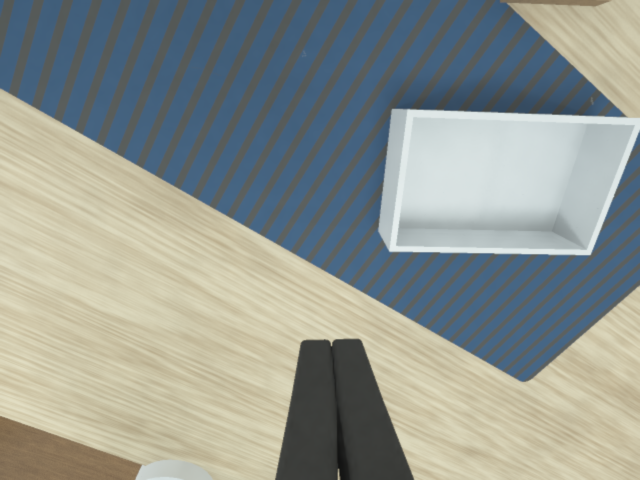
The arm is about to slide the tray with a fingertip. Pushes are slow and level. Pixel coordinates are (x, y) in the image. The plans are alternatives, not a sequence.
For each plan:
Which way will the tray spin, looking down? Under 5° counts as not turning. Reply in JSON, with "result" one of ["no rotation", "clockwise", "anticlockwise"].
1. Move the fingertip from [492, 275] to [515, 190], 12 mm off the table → {"result": "anticlockwise"}
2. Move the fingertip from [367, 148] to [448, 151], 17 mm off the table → {"result": "clockwise"}
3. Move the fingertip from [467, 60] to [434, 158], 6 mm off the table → {"result": "anticlockwise"}
